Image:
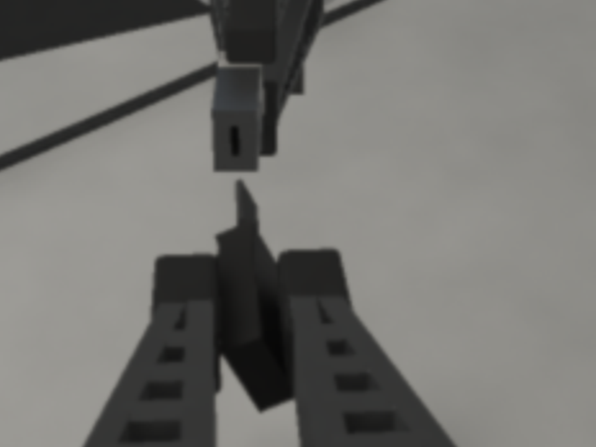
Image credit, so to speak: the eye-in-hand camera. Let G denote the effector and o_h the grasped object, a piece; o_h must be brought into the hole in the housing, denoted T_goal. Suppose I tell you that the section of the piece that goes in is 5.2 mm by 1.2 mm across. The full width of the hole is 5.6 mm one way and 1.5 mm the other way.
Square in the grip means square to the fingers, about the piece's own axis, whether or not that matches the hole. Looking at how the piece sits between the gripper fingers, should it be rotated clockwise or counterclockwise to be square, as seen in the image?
Clockwise
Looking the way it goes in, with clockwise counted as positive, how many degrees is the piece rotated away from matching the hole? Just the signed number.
-25
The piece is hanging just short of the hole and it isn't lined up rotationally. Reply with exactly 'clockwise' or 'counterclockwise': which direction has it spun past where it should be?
counterclockwise
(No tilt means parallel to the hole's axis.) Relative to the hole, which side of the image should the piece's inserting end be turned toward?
Right
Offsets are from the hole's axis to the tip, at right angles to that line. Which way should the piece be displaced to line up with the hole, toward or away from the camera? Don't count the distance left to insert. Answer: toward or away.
away
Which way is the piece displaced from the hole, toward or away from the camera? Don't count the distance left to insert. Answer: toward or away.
toward
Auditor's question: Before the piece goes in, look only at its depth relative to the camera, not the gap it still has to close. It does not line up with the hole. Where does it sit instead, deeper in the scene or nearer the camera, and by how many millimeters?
Nearer the camera, 7.5 mm
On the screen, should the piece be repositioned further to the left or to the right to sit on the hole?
It should be repositioned further to the left.
